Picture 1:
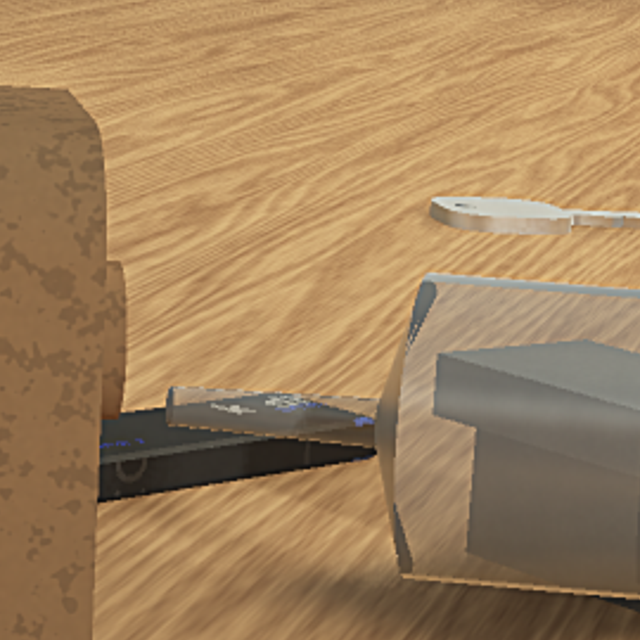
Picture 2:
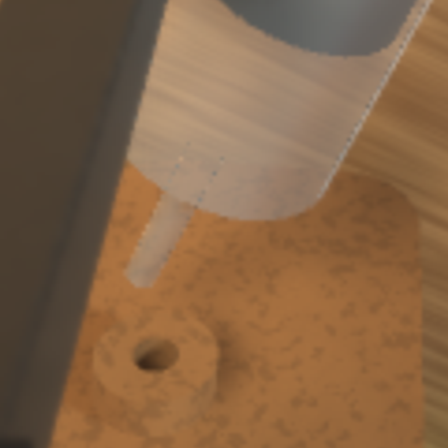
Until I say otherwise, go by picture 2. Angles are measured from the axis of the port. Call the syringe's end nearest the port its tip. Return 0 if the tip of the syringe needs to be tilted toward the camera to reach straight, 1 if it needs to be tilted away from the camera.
0
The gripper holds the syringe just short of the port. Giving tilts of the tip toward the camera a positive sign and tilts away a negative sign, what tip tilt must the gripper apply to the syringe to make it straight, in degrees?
+4°
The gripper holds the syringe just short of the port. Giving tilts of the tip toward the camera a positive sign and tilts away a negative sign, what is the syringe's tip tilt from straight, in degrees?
-4°
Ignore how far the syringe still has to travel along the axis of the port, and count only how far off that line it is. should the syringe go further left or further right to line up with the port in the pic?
further right
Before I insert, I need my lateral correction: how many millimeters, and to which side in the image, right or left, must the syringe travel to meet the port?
2 mm, right
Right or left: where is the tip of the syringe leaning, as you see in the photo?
left
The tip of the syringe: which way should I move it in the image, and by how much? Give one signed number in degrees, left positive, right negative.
-20°
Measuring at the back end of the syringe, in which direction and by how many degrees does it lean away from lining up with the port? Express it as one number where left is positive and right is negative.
-20°
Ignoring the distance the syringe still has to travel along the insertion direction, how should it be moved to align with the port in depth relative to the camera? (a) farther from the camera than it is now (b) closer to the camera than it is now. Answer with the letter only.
b
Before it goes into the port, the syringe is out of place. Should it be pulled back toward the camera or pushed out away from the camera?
Pulled back
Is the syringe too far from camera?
Yes
